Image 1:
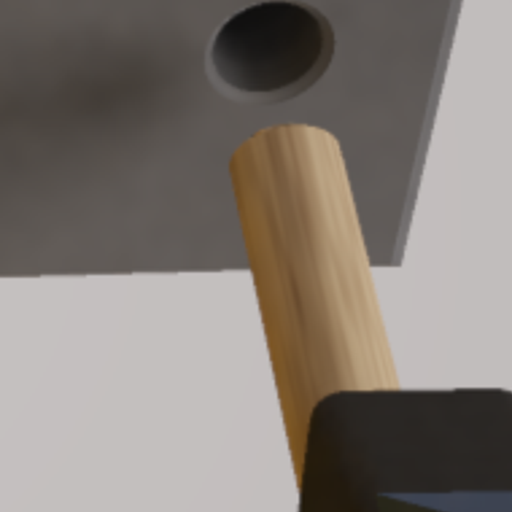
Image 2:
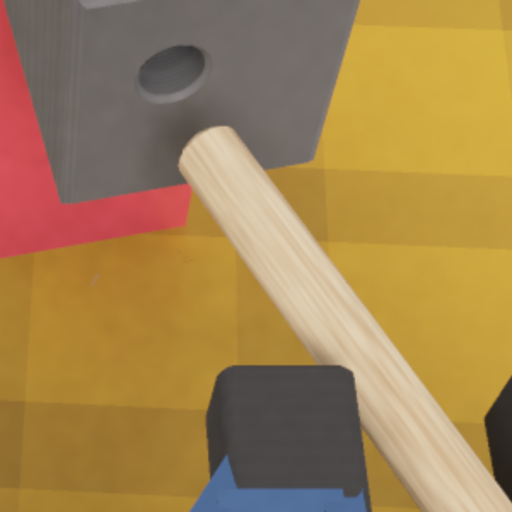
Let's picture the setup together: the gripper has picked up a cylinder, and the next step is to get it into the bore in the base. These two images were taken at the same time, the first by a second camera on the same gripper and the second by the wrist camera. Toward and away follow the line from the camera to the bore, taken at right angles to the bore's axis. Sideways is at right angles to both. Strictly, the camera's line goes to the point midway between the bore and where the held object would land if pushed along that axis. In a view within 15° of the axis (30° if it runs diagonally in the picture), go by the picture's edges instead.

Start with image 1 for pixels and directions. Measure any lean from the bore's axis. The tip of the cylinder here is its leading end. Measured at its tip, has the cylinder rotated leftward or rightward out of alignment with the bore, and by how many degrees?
Rightward, 5°

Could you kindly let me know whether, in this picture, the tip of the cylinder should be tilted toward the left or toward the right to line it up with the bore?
The tip should be tilted toward the left.

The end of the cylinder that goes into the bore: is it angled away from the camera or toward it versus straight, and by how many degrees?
Toward the camera, 14°

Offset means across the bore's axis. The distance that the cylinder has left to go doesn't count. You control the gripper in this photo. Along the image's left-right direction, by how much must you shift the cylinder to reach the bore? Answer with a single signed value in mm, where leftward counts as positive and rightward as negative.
-1.0 mm

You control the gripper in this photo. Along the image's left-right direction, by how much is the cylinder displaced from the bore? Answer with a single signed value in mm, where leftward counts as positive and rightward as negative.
+1.0 mm
